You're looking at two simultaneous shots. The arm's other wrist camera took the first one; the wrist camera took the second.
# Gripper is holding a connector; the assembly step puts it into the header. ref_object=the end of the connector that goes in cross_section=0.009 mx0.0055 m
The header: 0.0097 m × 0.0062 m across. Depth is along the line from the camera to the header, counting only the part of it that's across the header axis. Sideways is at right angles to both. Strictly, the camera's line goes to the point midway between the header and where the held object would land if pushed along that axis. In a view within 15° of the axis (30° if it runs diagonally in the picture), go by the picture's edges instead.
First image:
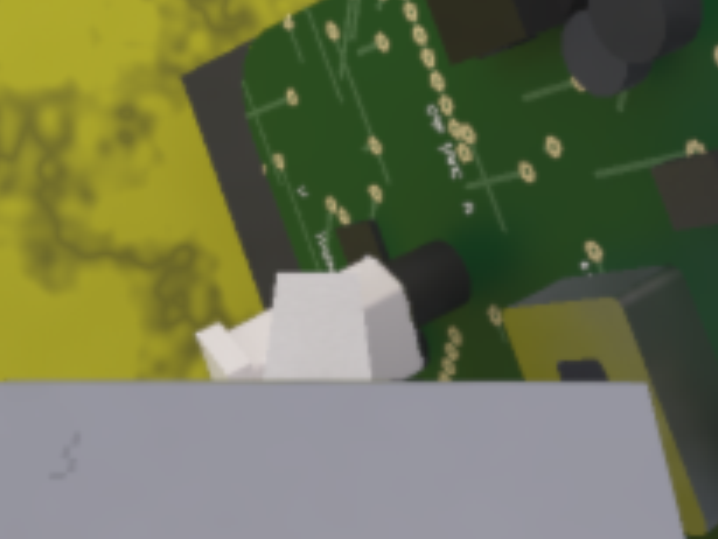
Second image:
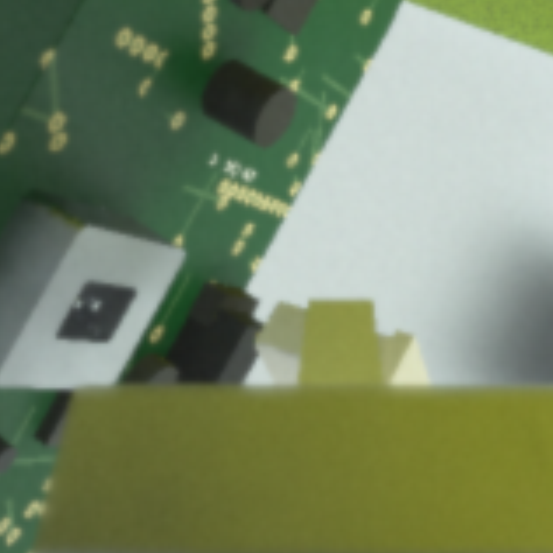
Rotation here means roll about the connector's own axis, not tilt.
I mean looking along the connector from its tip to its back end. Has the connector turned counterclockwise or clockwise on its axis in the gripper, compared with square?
clockwise
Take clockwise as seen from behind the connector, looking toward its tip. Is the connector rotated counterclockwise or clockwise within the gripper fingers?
counterclockwise
